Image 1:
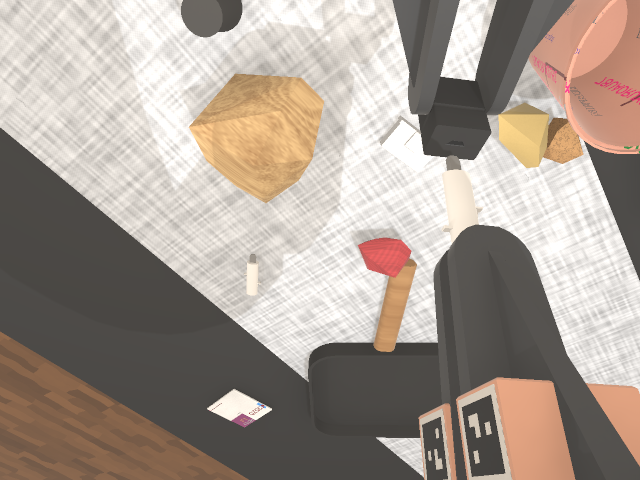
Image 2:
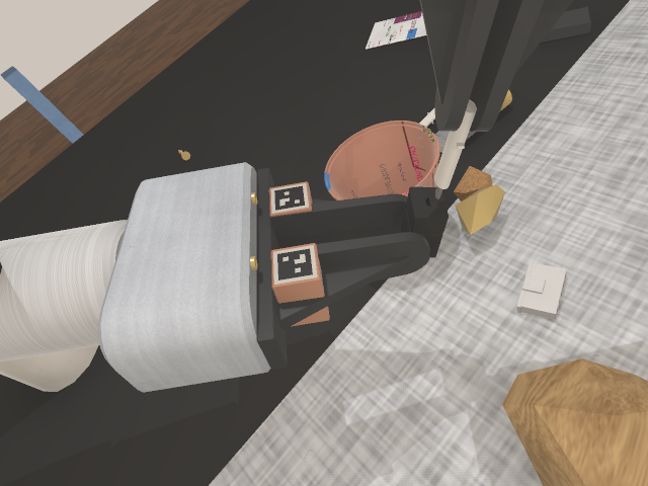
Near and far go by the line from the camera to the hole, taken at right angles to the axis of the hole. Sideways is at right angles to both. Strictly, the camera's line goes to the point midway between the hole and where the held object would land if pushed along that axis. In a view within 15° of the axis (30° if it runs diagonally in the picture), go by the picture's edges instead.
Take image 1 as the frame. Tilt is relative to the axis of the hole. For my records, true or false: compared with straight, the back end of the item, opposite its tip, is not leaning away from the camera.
False
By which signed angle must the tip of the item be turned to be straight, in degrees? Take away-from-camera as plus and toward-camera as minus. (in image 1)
+3°
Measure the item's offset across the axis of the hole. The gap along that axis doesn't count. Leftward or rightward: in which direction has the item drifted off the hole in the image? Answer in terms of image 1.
Leftward
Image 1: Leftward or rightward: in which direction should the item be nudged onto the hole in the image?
Rightward
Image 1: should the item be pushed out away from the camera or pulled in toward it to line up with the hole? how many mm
pulled in toward the camera, 2 mm
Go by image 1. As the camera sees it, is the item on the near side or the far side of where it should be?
the far side
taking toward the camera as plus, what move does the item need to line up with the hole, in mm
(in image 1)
+2 mm
